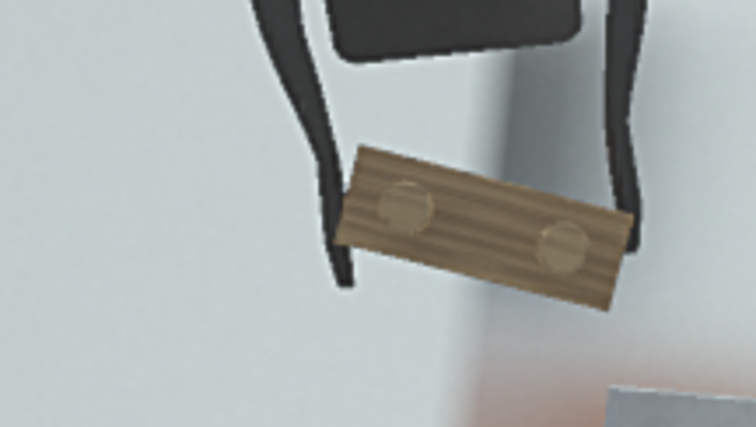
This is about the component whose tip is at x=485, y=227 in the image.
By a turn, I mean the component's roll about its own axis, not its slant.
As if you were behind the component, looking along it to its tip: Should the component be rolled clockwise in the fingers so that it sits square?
yes

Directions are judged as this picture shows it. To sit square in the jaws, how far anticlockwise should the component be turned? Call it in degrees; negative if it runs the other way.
+21

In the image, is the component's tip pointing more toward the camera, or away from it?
toward

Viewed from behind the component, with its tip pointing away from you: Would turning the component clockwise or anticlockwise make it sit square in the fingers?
clockwise
